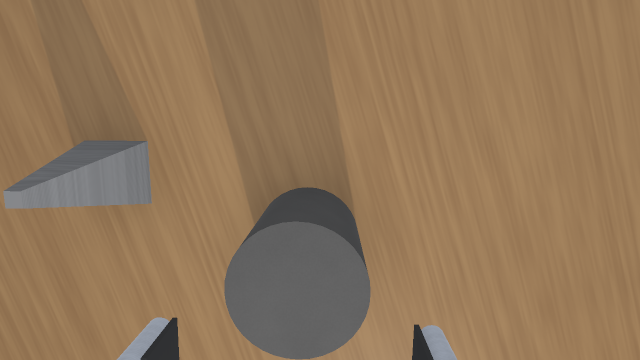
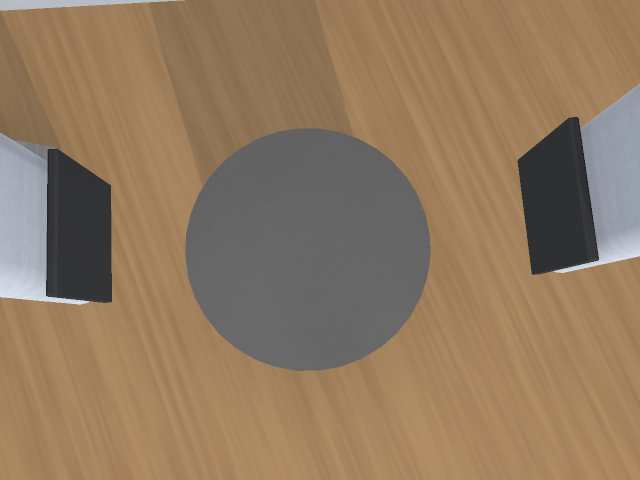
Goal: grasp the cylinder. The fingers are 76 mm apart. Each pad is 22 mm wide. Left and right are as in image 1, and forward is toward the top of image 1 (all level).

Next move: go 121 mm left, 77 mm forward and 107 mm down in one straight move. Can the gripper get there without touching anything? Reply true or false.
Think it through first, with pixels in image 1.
Path of the gripper's tip: (294, 351) to (102, 114)
Height above the table: 114 mm to 7 mm
After 63 mm, a finger hits the cylinder at (295, 262).
Answer: false
